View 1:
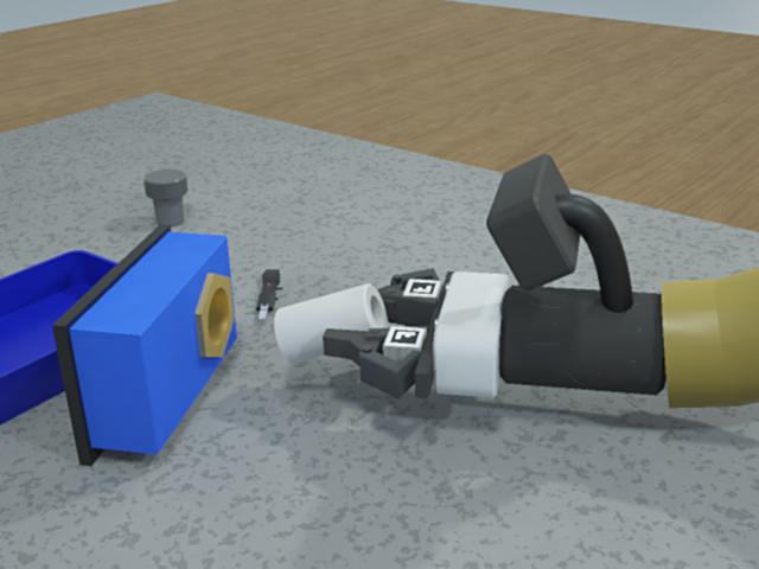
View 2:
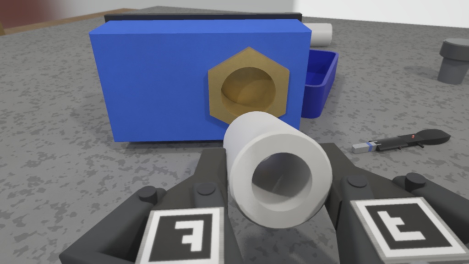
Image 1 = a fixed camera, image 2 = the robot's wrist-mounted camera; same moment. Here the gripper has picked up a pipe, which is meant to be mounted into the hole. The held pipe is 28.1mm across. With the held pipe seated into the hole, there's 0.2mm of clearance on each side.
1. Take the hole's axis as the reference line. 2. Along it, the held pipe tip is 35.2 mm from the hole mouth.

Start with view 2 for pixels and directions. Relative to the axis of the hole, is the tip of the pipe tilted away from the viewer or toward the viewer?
Away

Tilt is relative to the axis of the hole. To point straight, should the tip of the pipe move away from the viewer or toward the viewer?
toward

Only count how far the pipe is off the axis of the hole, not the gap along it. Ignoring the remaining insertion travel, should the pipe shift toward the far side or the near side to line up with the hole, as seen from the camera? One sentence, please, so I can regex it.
It should shift toward the near side.

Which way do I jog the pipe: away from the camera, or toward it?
toward

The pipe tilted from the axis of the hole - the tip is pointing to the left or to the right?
Left

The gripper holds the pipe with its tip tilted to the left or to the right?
The tip is tilted to the left.
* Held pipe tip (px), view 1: (288, 335)
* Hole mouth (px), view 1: (218, 316)
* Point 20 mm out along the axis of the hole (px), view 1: (257, 319)
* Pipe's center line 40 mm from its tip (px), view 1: (361, 315)
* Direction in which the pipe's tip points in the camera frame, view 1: [-0.92, 0.26, 0.30]
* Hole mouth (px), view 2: (248, 93)
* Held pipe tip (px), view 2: (256, 144)
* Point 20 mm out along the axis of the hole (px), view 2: (252, 111)
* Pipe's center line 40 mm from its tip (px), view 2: (275, 173)
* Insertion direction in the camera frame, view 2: [-0.04, -0.50, 0.86]
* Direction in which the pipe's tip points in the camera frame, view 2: [-0.06, -0.17, 0.98]
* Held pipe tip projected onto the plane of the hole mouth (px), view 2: (249, 108)
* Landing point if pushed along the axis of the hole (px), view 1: (220, 330)
